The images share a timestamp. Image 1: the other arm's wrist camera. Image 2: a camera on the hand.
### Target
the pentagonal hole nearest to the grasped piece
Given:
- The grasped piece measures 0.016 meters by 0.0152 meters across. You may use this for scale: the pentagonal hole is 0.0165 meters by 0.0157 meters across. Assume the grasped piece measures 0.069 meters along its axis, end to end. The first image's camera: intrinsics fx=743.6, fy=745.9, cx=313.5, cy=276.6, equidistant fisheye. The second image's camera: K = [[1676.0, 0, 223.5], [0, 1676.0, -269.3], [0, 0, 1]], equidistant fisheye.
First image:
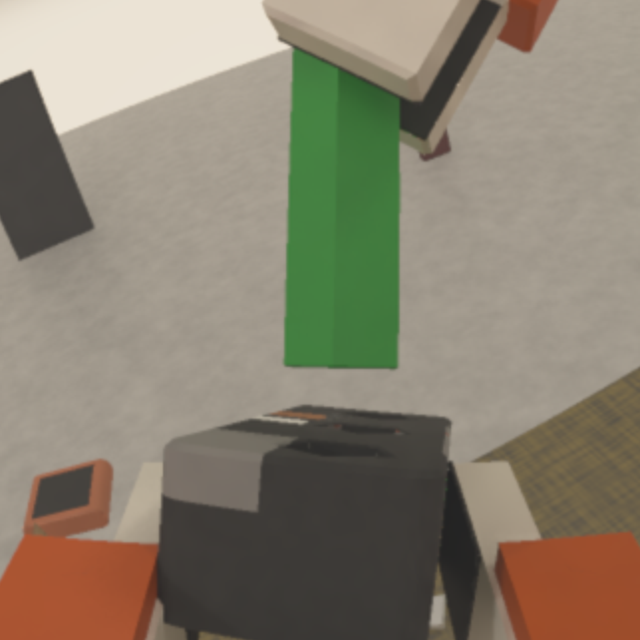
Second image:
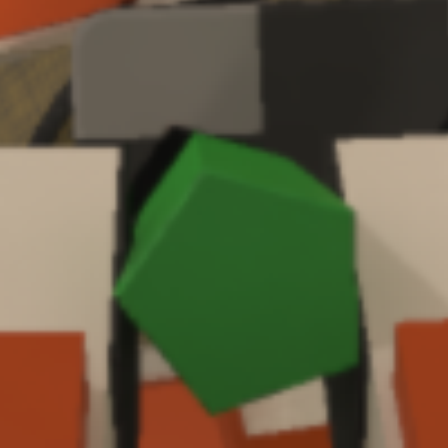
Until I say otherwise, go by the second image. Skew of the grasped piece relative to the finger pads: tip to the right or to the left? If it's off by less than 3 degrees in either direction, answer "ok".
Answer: ok
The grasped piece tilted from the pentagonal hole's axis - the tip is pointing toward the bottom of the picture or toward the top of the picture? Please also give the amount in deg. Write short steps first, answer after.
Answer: Tip at (223, 208)
50 mm back along its center line: (238, 259)
If it were straight, that would be at (235, 301)
The difference has a component of 41.7 px toward the top of the picture
At about 13.16 px/mm, that's 41.7 / 13.16 = 3.2 mm
Its tail end leans asin(3.2 / 50) = 4° that way, so its tip points toward the bottom of the picture
So: down, 4 degrees
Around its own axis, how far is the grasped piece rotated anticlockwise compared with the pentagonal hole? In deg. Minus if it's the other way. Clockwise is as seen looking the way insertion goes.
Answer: -1
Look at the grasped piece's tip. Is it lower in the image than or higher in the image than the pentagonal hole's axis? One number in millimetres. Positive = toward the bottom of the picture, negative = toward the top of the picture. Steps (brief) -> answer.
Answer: Tip at (223, 208), pentagonal hole at (199, 197)
Gap along the axis ≈ 11.0 mm
Pushed straight in, it lands at (221, 194)
Its miss has a component of 3.0 px toward the top of the picture
Scale that way ≈ 8.95 px/mm
Offset = 3.0 / 8.95 = 0.3 mm
So: -0.3
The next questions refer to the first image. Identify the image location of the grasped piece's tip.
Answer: (343, 368)
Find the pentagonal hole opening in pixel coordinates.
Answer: (335, 448)
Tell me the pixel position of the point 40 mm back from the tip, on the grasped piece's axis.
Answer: (347, 95)
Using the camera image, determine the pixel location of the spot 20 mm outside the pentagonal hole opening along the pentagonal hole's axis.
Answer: (347, 303)
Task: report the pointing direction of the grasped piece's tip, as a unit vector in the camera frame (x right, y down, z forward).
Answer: [-0.02, 0.99, -0.12]
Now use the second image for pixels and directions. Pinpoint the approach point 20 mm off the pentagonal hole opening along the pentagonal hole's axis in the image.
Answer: (199, 224)
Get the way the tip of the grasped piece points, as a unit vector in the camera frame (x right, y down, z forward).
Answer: [-0.02, 0.21, 0.98]
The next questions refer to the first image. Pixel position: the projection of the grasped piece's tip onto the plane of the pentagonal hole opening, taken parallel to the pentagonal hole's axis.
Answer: (336, 446)
